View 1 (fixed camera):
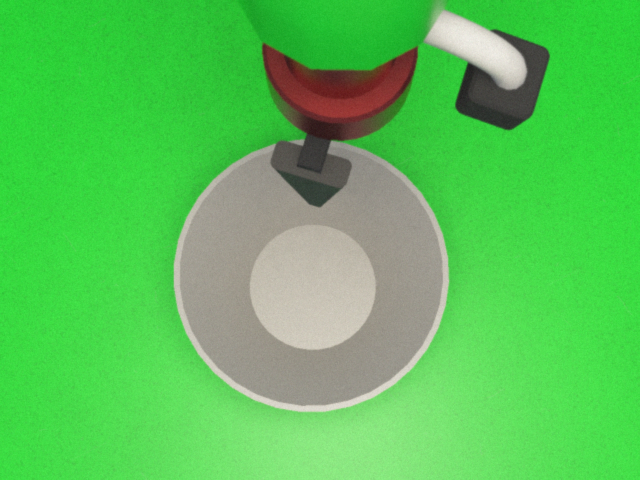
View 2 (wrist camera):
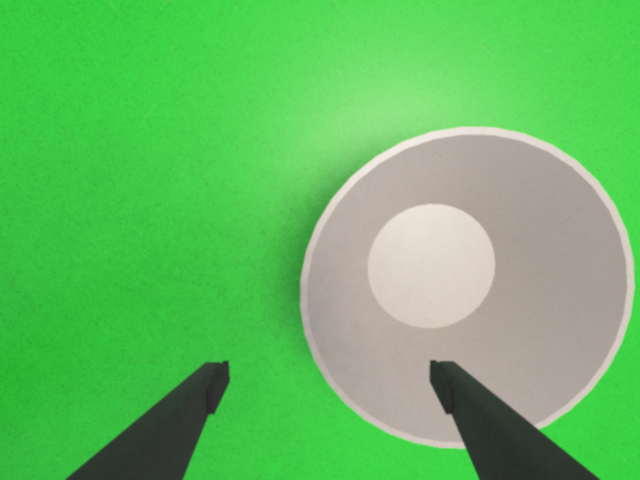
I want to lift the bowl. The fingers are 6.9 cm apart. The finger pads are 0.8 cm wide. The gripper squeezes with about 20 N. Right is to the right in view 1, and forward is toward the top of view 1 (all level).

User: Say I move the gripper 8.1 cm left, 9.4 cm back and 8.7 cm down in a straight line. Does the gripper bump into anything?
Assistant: Yes
